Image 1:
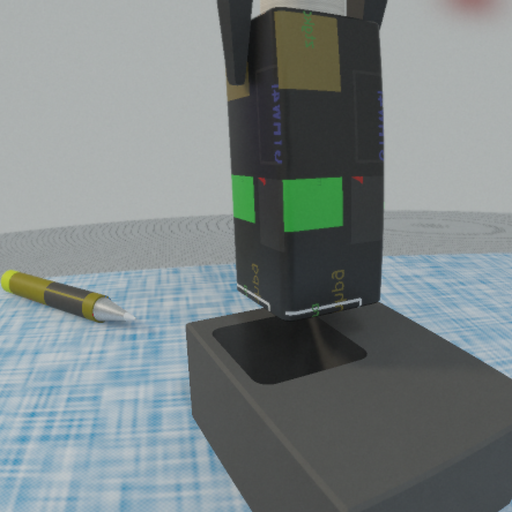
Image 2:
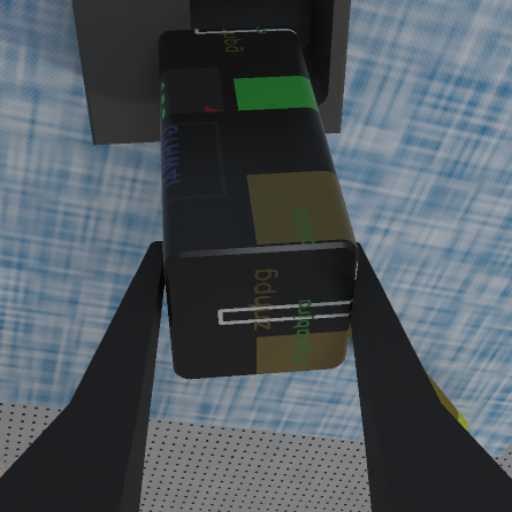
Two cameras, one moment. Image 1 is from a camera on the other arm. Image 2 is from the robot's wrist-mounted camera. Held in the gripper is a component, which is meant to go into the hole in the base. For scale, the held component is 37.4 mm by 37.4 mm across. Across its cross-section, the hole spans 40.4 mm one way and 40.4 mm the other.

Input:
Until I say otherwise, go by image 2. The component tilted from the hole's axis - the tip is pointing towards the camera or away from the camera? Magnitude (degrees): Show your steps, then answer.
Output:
If it were straight, the component would be seen about 27° from end-on
It's seen about 31° from end-on
Its rear end leans 31 - 27 = 4° away from the camera, so its tip points towards the camera
=> towards, 4°

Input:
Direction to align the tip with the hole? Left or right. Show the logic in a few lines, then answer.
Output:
Tip at [228, 88], hole at [262, 47]
Gap along the axis ≈ 12.5 mm
Pushed straight in, it lands at [225, 68]
Its miss has a component of 39.7 px left
Scale that way ≈ 3.44 px/mm
Offset = 39.7 / 3.44 = 11.5 mm
=> right

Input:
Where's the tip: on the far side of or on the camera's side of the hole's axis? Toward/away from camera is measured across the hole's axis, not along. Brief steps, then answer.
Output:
Image 2: tip at [228, 88], hole at [262, 47]
Image 1: tip at [306, 295], hole at [287, 342]
Let g be the gap along the axis, d the offset away from image 2's camera, and s the offset to the right in image 2
s ≈ -11.5 mm
In image 2 it looks 8.6 mm out along the axis: 0.42 g + 0.9 d + 0.05 s = 8.6
In image 1 it looks 16.1 mm out along the axis: 0.88 g + 0.36 d - 0.3 s = 16.1
Solving: g = 12.6 mm, d = 4.3 mm
=> far side

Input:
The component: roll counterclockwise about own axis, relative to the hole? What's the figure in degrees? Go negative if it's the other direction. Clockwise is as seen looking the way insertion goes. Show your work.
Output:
Across its tip, its midline runs from [164, 91] to [292, 85]
Matched to the hole, that would run from [164, 91] to [292, 85]
So it's rolled about 0°
=> 0

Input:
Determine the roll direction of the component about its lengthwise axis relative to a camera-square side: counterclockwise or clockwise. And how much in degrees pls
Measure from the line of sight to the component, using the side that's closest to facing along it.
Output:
clockwise, 6°
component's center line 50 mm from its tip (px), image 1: [304, 145]
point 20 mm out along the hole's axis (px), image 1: [289, 285]
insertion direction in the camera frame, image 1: [0.03, 0.91, 0.41]
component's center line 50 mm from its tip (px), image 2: [244, 199]
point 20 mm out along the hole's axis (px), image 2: [269, 79]
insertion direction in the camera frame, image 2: [-0.10, -0.64, 0.76]
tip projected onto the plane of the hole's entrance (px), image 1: [305, 329]
